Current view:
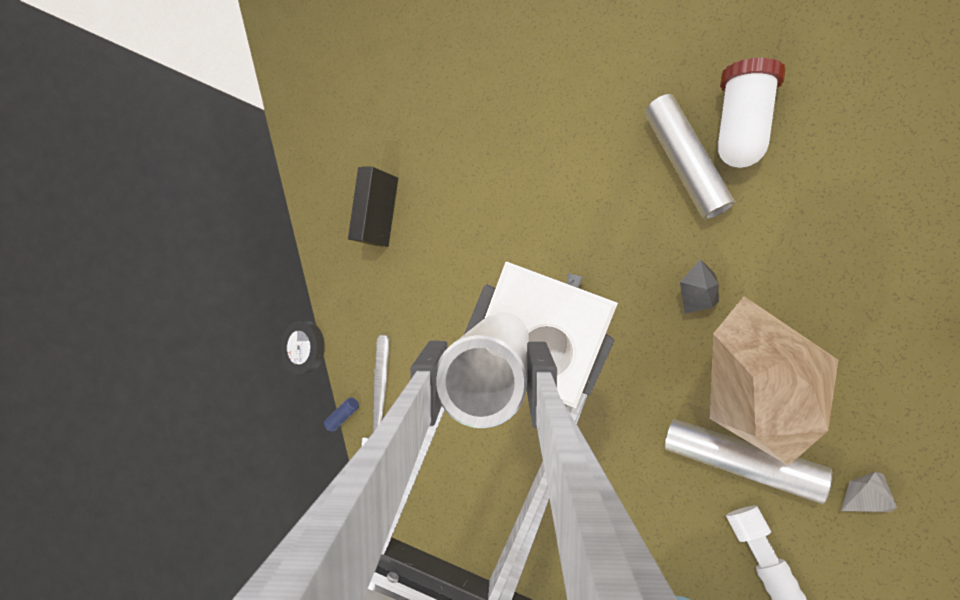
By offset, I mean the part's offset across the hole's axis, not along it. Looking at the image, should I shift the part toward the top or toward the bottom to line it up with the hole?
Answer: Shift it toward the bottom of the image.
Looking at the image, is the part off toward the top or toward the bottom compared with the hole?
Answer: It's off toward the top of the image.
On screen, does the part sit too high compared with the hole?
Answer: Yes
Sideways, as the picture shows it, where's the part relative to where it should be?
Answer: Too far left
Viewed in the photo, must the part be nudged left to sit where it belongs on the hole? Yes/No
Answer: No
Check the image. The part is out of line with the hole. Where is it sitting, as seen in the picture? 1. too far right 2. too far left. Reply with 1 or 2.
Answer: 2
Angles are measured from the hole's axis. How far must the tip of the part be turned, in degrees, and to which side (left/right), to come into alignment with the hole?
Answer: 2 degrees, left
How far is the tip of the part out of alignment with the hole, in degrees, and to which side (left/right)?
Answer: 2 degrees, right
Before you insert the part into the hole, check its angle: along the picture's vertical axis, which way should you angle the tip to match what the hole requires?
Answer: Up
